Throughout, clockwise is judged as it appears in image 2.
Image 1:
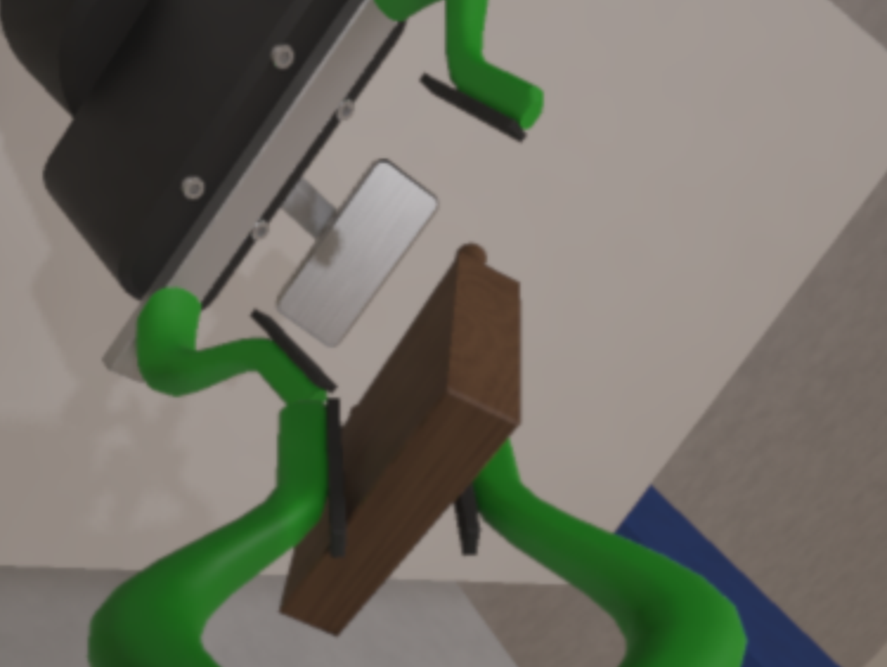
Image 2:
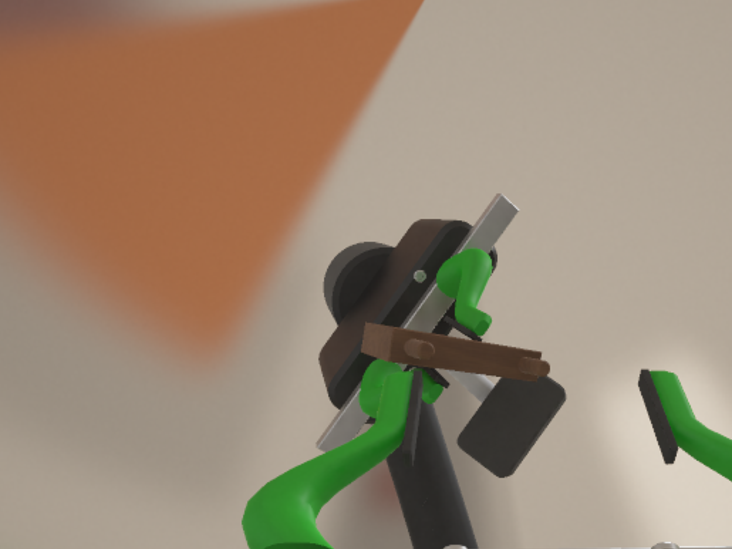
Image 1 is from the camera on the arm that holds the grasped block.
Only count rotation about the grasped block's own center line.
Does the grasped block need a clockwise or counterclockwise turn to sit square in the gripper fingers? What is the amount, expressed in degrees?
clockwise, 24.7°
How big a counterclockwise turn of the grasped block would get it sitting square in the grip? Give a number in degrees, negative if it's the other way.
-24.7
